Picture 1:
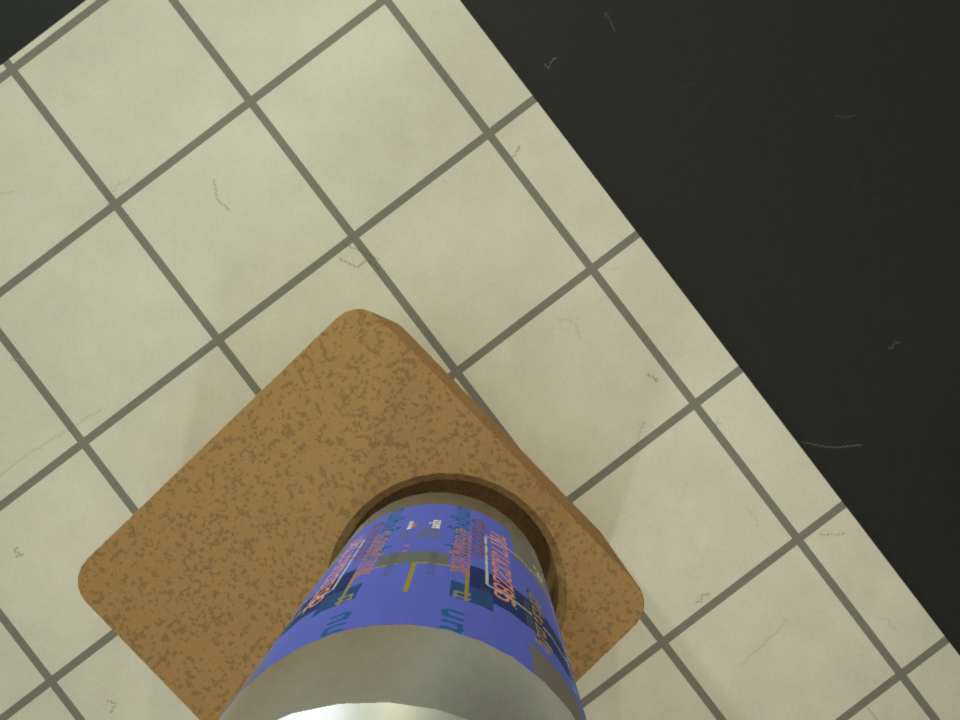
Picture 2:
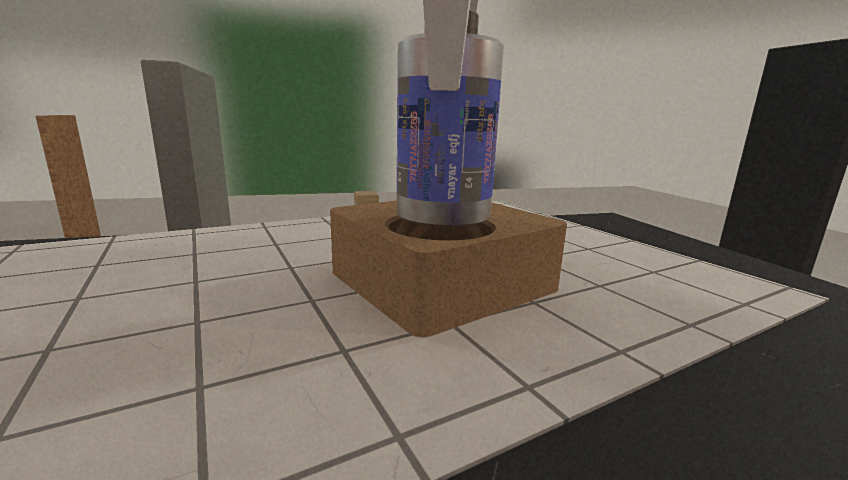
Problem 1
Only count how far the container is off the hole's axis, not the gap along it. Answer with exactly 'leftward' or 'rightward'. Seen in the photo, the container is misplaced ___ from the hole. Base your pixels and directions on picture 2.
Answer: rightward

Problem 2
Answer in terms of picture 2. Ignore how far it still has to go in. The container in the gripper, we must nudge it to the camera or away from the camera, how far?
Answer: To the camera, 1.3 mm.
